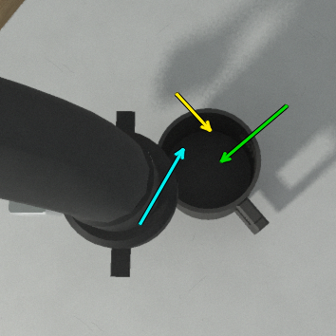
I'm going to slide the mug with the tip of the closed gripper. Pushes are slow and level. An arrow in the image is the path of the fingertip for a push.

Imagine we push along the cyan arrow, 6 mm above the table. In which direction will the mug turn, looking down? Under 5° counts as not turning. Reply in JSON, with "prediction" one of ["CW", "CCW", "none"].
{"prediction": "CW"}
